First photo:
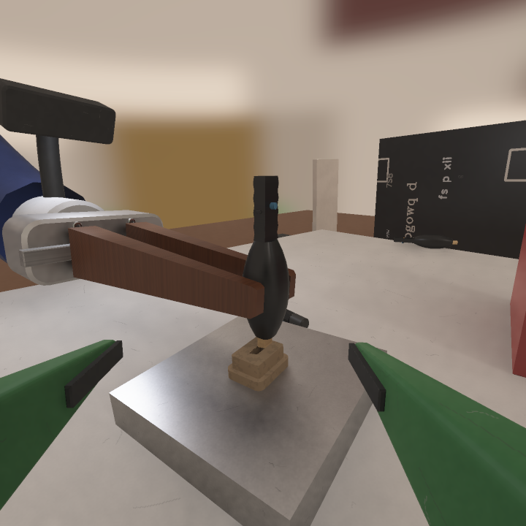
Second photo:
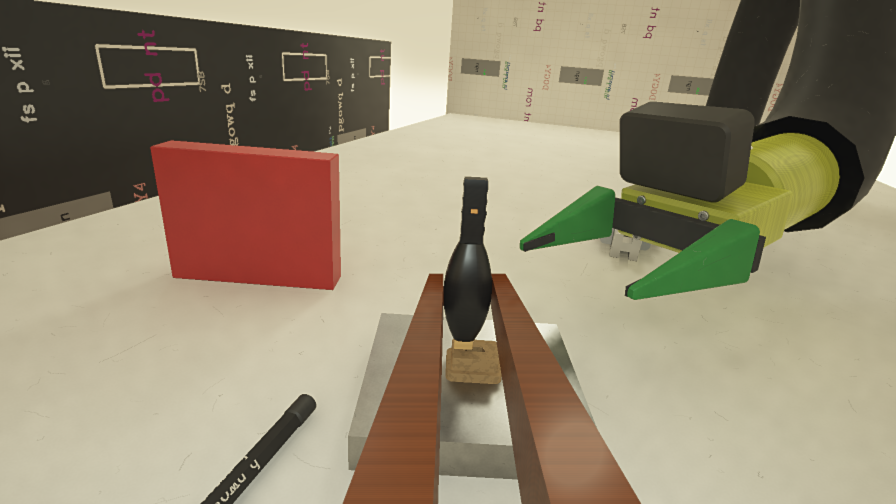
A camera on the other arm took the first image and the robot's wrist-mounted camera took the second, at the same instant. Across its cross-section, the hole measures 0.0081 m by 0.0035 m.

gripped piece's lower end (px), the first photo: (265, 344)
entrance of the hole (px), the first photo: (258, 349)
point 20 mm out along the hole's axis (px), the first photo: (255, 306)
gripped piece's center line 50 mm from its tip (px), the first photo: (266, 230)
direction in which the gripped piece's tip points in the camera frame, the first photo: [0.00, 0.96, 0.29]
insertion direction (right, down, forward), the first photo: [0.04, 0.96, 0.28]
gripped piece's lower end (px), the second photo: (463, 347)
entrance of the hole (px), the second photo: (475, 349)
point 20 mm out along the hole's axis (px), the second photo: (479, 306)
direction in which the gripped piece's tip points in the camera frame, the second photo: [-0.06, 0.93, 0.35]
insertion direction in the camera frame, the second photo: [-0.07, 0.92, 0.39]
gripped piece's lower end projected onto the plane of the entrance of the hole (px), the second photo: (463, 347)
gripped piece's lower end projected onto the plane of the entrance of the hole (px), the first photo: (265, 344)
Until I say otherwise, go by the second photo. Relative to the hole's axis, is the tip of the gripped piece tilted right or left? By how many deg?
right, 1°
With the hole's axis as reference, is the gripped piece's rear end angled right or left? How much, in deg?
left, 1°
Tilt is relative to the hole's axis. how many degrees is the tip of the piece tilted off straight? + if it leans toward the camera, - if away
+2°
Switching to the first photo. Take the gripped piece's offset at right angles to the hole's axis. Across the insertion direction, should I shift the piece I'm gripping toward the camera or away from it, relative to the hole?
I should shift it toward the camera.
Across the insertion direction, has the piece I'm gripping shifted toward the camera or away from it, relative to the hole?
It has shifted away from the camera.
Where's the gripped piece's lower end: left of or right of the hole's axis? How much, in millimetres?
right, 3.4 mm
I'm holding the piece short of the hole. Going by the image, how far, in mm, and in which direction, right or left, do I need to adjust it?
3.4 mm, left
